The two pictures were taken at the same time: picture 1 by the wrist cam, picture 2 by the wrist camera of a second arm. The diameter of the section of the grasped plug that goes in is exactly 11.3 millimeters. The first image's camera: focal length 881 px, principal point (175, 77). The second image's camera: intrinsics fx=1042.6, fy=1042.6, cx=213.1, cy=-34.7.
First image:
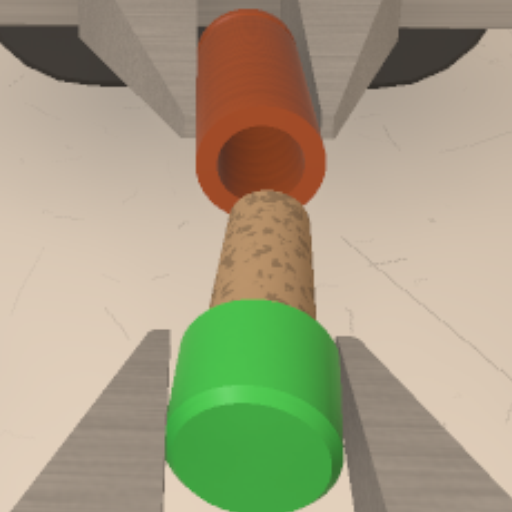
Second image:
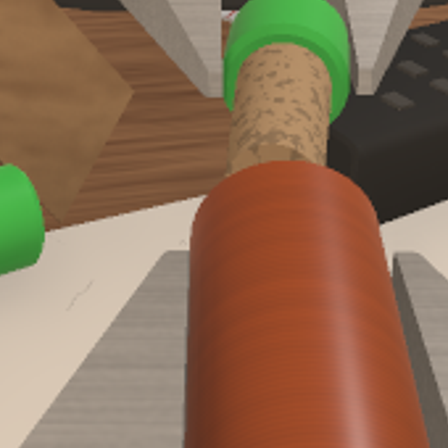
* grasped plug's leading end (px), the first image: (269, 224)
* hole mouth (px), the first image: (260, 165)
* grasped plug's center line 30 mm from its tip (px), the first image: (254, 418)
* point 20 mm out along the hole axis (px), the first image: (272, 253)
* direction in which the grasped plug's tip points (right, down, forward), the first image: [0.14, -0.44, 0.89]
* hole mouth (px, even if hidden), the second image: (284, 239)
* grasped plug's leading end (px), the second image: (273, 186)
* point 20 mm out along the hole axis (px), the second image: (272, 119)
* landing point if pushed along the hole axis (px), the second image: (279, 258)
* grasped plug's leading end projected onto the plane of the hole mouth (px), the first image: (263, 179)
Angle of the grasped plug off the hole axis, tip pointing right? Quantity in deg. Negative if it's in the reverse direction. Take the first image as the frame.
7
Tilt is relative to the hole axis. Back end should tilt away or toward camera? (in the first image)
toward
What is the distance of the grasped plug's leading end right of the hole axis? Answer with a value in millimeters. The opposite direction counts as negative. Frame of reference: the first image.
0.0
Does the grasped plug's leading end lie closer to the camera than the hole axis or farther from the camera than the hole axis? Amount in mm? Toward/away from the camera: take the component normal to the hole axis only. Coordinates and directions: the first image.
farther, 2.2 mm
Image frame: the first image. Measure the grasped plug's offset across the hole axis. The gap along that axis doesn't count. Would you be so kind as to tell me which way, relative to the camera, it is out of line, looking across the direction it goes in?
Away from the camera
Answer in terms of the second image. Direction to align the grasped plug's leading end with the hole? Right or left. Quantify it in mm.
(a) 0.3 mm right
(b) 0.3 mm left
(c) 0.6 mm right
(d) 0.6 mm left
c
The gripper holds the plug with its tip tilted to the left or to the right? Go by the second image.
The tip is tilted to the left.
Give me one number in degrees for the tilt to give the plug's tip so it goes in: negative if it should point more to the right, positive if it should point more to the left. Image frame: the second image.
-6°
